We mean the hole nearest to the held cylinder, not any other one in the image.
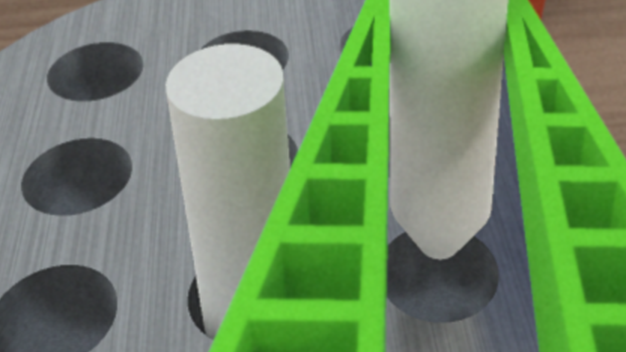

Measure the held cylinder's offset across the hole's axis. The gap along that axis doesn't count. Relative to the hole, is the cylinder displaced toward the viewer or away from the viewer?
Away from the viewer
